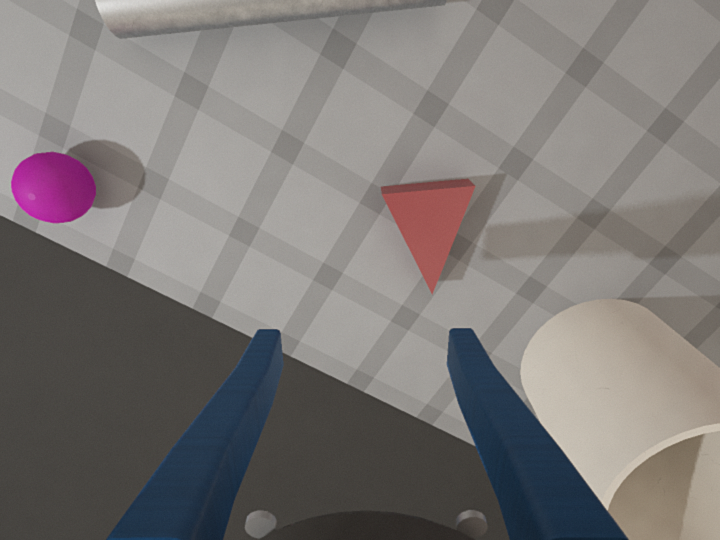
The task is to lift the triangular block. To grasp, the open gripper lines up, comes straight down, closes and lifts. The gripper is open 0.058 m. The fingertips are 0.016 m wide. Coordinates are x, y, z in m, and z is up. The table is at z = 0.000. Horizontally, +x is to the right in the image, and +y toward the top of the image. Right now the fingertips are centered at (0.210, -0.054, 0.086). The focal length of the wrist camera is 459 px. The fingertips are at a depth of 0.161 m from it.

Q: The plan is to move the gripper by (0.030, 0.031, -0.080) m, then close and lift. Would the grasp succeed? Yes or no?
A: Yes

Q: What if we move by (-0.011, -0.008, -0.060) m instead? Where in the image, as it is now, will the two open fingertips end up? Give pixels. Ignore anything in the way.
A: (279, 295) and (401, 294)

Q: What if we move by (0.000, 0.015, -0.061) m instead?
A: (301, 248) and (427, 247)

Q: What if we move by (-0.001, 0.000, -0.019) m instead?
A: (287, 322) and (437, 321)

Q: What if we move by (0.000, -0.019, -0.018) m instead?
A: (292, 364) and (436, 363)
